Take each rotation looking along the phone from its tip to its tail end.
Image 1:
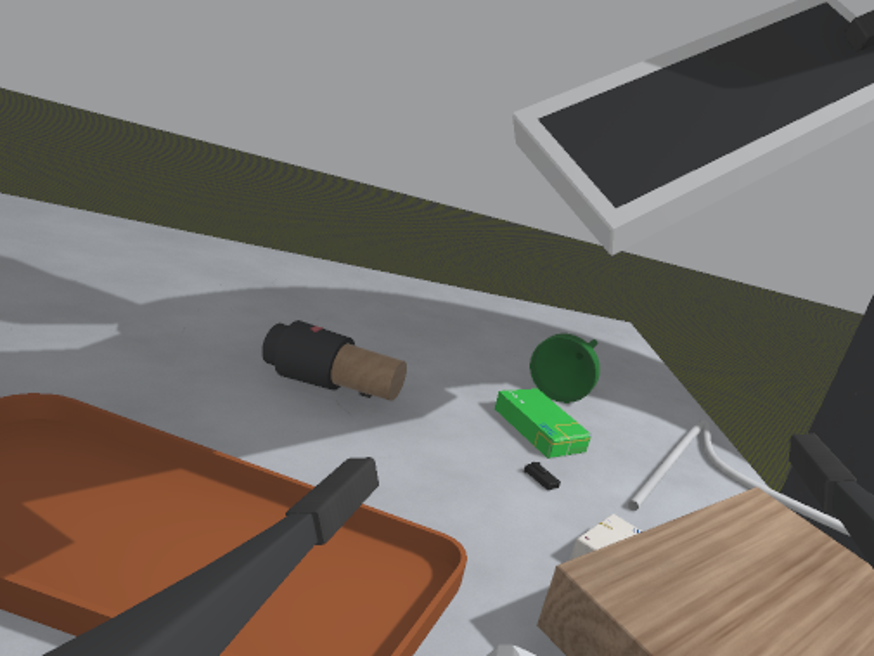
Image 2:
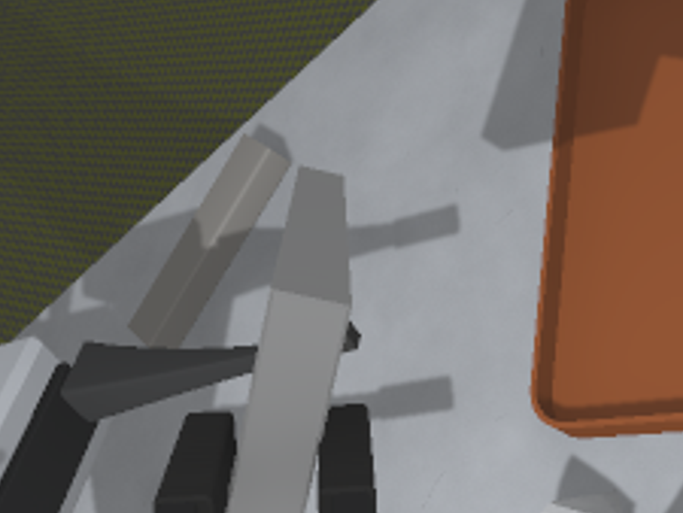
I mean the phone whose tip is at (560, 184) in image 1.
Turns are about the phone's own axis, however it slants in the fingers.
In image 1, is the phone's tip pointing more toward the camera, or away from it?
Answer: Toward

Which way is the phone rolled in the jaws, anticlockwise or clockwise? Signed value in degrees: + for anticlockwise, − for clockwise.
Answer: 15
